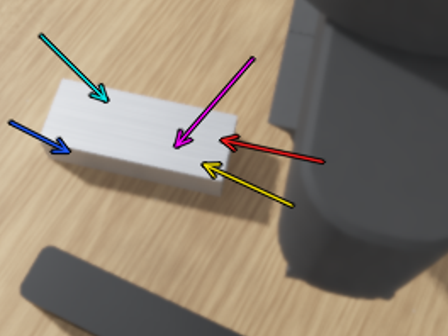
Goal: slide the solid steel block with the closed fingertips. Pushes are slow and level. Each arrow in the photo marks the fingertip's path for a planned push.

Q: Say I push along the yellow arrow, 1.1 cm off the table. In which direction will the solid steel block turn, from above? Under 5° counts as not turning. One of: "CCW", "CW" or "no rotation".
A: no rotation
